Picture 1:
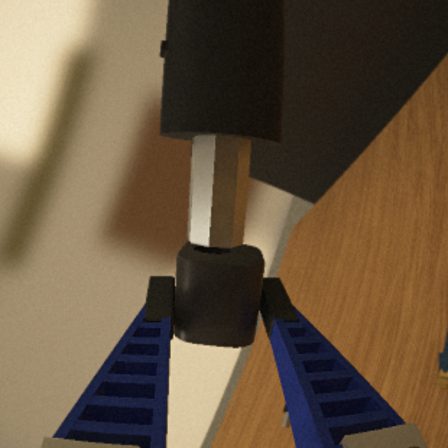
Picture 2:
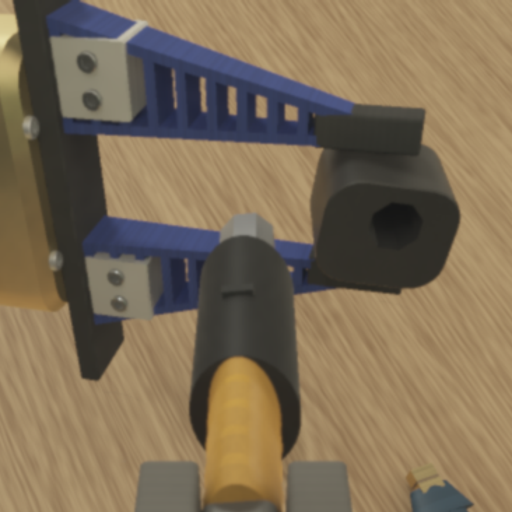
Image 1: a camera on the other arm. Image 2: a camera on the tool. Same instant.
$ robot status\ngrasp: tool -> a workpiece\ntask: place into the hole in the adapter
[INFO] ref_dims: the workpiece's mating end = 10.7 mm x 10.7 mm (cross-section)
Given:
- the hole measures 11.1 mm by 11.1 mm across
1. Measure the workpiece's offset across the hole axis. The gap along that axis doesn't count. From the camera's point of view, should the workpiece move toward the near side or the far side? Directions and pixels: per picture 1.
Toward the far side.
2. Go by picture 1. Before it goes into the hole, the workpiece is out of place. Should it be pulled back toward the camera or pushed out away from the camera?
Pushed out
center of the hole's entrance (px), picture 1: (212, 249)
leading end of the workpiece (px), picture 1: (214, 241)
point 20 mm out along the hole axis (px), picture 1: (216, 182)
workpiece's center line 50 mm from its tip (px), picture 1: (227, 8)
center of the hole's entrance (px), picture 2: (395, 226)
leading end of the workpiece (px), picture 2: (247, 235)
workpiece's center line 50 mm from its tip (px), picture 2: (245, 395)
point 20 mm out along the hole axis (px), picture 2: (408, 277)
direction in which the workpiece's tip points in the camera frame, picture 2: [0.01, -0.67, 0.75]
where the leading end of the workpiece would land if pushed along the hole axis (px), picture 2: (248, 215)
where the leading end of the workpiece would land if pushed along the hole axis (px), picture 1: (211, 282)
